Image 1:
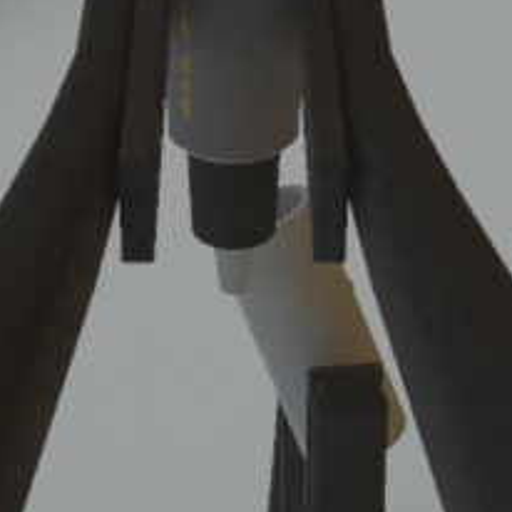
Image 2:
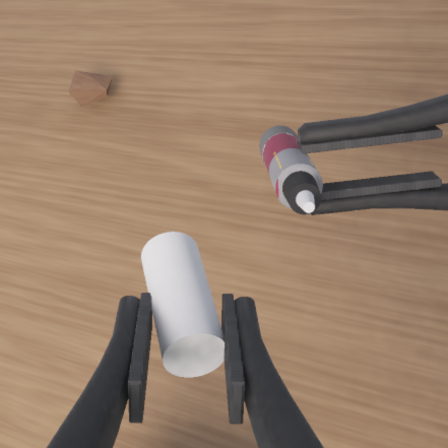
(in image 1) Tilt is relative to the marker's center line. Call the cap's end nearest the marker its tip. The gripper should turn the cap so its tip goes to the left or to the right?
So the tip goes to the right.
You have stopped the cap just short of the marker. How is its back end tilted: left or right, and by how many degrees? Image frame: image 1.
Right, 22°
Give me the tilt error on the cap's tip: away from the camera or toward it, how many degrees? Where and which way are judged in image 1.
Away from the camera, 8°
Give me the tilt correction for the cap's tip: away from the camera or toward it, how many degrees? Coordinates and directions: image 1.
Toward the camera, 8°
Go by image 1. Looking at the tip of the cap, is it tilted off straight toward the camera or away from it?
Away
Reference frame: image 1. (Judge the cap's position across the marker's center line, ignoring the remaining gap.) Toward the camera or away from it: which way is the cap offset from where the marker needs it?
Away
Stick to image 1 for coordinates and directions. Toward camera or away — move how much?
33 mm toward the camera.
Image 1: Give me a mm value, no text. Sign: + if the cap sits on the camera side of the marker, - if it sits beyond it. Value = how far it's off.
-33
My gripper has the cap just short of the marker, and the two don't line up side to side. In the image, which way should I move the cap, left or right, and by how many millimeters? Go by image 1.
Left, 3 mm
